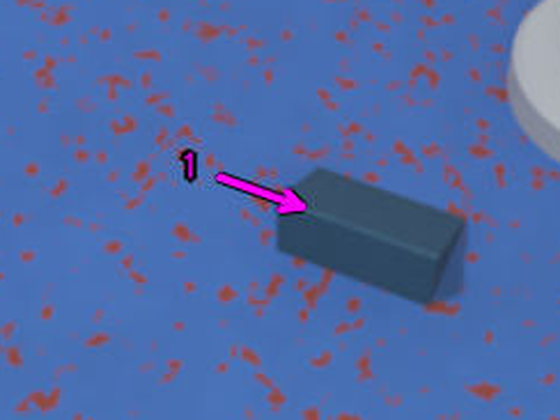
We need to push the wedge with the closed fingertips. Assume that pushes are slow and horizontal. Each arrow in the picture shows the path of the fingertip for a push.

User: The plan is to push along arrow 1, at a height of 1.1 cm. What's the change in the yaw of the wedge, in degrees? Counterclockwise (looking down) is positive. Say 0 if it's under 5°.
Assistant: 0
